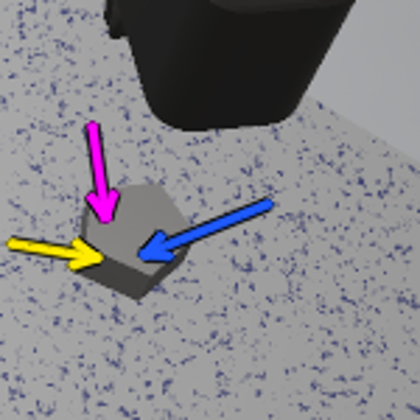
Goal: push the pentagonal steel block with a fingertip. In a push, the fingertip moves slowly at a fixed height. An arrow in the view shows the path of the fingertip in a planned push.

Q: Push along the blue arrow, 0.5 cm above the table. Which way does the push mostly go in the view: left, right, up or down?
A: left

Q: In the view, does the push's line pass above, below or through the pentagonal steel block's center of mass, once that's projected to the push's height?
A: Below it

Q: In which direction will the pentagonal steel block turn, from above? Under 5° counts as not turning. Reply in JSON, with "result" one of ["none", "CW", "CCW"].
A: {"result": "CW"}
